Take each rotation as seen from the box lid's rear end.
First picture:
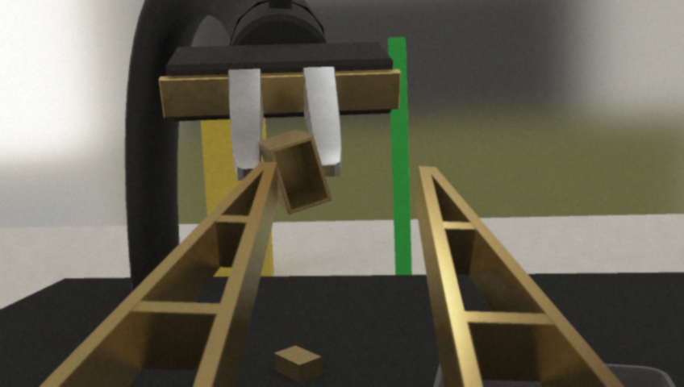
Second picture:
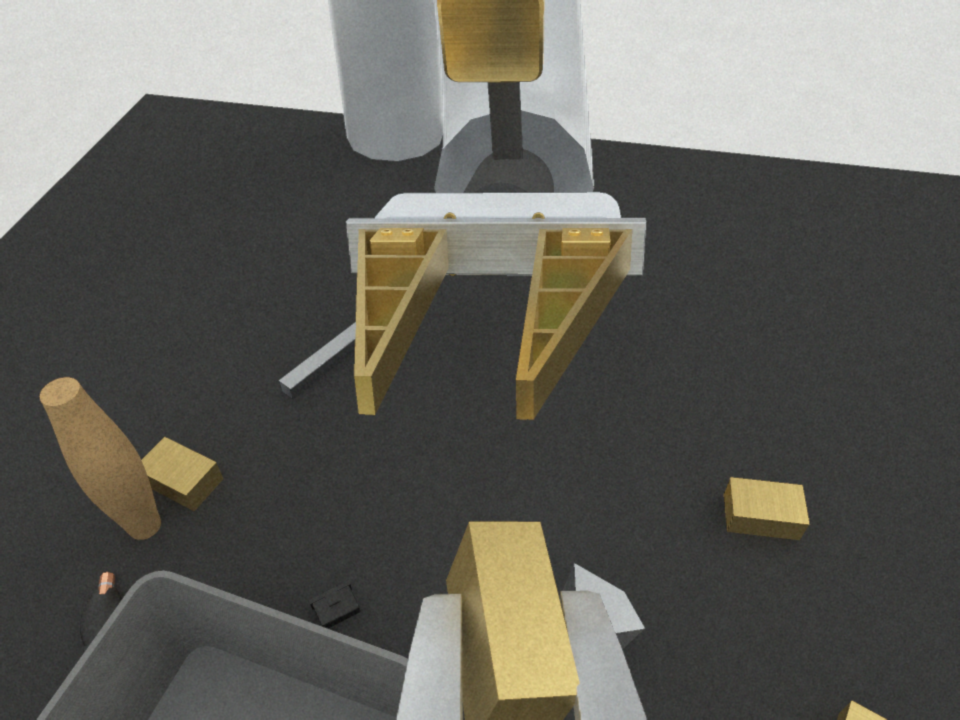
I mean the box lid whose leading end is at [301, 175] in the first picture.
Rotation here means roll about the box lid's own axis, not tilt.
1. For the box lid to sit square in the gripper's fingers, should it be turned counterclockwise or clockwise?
counterclockwise
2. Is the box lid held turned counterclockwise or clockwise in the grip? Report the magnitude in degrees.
14° clockwise
